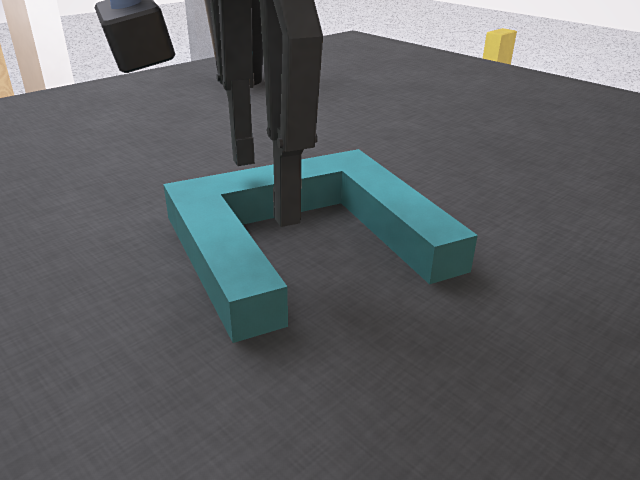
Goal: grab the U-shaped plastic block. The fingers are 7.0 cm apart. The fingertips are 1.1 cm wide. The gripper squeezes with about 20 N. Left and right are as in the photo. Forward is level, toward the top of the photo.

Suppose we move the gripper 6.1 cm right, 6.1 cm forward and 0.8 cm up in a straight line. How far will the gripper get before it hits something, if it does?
All the way
